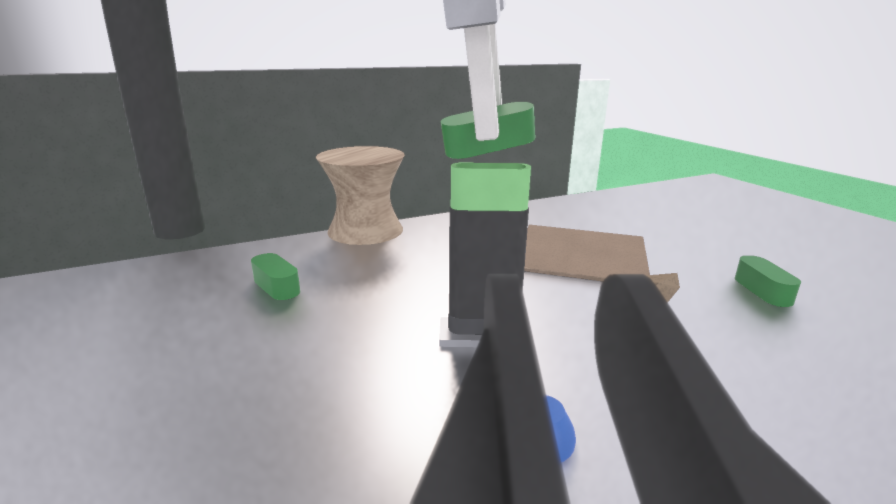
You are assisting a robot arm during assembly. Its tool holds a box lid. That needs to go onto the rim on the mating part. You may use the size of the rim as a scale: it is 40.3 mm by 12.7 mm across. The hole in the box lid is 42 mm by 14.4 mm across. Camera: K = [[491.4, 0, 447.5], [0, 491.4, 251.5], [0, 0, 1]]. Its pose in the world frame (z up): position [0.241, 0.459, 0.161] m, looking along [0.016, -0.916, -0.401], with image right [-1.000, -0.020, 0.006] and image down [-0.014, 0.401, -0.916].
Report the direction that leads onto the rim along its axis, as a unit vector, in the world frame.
[0.00, 0.00, -1.00]
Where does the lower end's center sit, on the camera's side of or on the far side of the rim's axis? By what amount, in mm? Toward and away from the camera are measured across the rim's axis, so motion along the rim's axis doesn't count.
far side, 3 mm
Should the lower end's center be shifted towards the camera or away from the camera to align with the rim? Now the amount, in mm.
towards, 3 mm
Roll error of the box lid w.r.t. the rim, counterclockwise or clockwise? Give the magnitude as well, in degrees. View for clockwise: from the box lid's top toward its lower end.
counterclockwise, 16°
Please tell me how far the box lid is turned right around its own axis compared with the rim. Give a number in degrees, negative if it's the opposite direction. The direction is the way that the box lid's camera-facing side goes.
16
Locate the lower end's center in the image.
[490, 145]
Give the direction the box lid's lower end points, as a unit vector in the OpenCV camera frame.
[0.14, 0.85, 0.50]
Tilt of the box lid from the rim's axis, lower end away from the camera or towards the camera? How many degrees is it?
away, 7°
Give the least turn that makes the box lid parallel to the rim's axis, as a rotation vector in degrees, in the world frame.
[7, -8, 0]
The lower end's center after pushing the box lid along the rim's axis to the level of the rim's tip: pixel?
[489, 164]
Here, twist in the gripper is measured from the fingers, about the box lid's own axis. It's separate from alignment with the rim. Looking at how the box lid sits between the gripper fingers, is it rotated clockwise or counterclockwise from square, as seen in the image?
Counterclockwise
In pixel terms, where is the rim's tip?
[490, 165]
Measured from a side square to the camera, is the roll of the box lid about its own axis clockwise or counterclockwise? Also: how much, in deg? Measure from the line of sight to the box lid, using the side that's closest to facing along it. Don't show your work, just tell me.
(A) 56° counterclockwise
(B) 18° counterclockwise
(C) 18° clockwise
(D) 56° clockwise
B
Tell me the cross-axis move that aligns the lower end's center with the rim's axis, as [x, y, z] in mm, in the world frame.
[-0.3, 3.4, 0.0]
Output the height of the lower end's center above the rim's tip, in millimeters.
9 mm
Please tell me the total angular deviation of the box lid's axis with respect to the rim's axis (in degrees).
11°
